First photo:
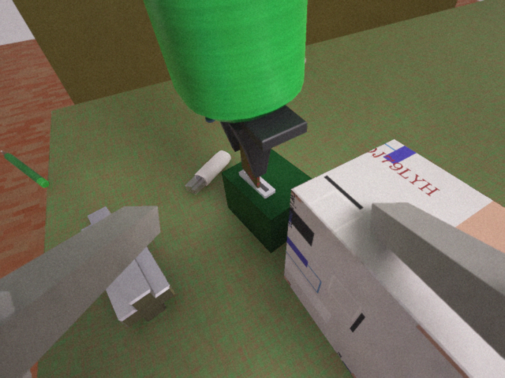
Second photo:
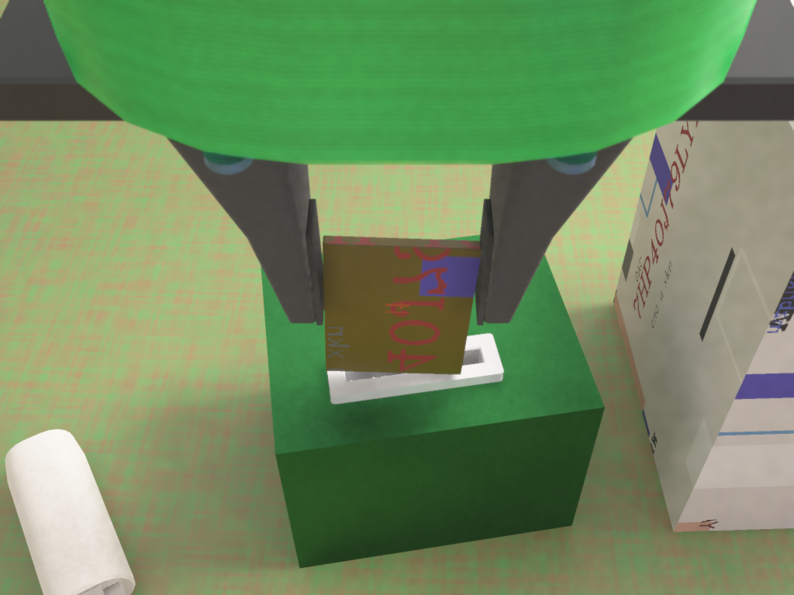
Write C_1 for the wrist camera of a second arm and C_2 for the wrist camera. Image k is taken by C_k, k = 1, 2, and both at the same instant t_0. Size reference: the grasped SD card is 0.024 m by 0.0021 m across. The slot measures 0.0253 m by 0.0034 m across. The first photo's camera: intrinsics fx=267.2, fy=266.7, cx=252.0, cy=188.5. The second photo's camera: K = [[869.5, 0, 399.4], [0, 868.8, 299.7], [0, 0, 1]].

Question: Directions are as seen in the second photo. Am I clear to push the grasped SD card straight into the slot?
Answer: No. Swing the grasped SD card's tail end 3 deg to the left, pivoting on its leading end. Roll it 9 deg anticlockwise, as seen from its tail end. Shift the grasped SD card 0.37 cm to the right and 0.26 cm away from the viewer. Then slide it straight in.
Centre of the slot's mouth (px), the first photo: (256, 180)
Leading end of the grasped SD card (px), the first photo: (250, 177)
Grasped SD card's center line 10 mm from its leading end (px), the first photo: (250, 167)
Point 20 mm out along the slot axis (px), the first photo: (255, 160)
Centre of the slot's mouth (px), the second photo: (413, 363)
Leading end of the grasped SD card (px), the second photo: (393, 368)
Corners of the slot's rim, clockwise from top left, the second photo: (344, 365), (479, 347), (483, 361), (346, 380)
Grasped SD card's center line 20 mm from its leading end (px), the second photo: (398, 294)
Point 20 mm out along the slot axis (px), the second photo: (413, 288)
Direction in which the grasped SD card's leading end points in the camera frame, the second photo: [-0.05, 0.66, 0.75]
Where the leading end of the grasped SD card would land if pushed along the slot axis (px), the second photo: (393, 375)
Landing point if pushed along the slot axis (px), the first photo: (250, 179)
